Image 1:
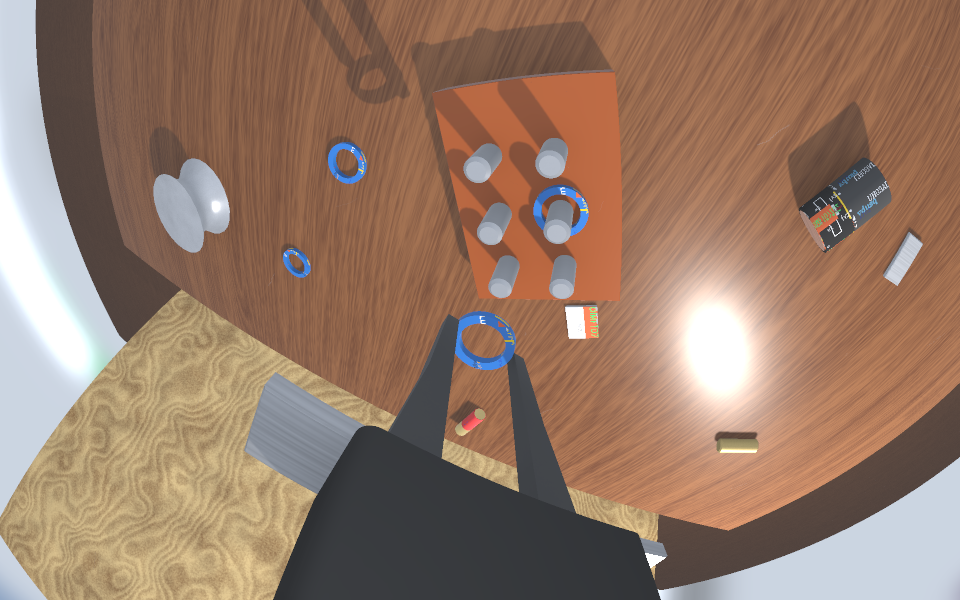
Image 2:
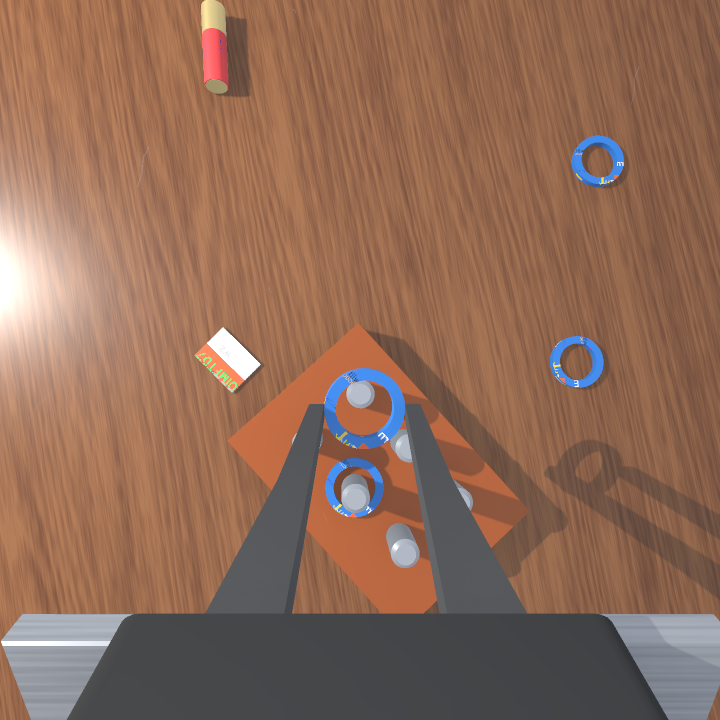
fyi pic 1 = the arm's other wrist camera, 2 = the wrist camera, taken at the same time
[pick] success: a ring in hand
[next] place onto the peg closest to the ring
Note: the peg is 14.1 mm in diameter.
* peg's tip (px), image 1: (499, 290)
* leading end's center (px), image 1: (484, 339)
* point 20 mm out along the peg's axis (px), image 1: (490, 312)
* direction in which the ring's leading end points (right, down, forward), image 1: [0.22, -0.46, 0.86]
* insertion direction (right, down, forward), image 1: [0.26, -0.61, 0.75]
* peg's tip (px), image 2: (360, 394)
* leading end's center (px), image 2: (363, 407)
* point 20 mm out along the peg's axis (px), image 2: (362, 394)
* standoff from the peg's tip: 44.2 mm
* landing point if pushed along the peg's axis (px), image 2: (360, 403)
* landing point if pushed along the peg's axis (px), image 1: (503, 286)
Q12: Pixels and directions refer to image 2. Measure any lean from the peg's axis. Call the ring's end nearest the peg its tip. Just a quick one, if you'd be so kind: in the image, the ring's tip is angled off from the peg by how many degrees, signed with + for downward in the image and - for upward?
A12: -10°
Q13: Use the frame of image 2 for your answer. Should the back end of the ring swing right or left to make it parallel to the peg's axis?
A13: left
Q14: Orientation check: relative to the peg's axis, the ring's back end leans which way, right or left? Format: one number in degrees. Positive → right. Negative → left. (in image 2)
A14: +4
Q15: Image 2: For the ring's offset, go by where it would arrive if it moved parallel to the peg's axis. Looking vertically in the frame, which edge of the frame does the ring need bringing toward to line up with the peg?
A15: The top edge
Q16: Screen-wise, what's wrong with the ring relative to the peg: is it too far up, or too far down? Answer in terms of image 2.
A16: It's too far down on the screen.
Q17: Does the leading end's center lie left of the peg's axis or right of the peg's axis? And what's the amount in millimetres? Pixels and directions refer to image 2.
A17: 0.3 mm left
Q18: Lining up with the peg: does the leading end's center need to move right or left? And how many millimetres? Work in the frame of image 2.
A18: 0.3 mm right
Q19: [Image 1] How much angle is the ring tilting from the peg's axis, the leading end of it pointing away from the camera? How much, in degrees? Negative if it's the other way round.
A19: +11
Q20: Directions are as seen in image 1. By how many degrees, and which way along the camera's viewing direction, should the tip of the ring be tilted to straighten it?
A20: 11° toward the camera
